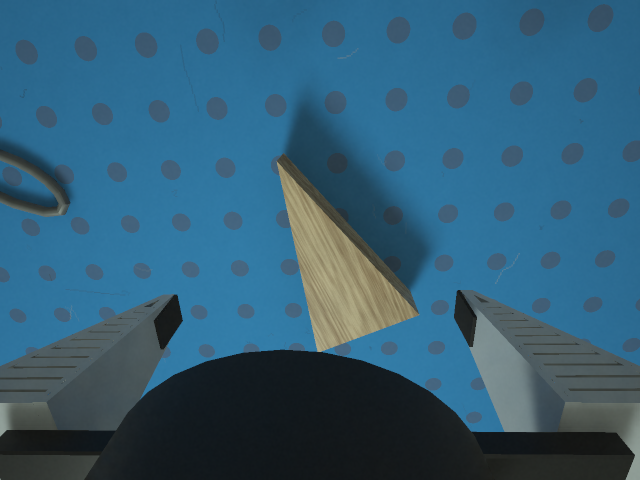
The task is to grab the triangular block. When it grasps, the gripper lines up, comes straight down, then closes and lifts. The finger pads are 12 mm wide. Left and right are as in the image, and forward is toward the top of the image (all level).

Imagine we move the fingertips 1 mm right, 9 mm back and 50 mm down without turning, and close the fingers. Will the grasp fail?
Yes

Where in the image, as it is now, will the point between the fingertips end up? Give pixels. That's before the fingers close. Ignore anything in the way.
(321, 268)

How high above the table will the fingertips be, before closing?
34 mm

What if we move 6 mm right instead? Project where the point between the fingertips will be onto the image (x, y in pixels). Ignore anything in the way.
(331, 306)

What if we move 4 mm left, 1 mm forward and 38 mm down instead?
(311, 259)

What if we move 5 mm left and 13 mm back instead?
(303, 333)

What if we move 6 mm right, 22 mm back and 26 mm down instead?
(330, 316)

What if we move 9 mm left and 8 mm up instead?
(288, 317)

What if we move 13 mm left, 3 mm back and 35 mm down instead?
(291, 269)

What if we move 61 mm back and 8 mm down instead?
(316, 408)
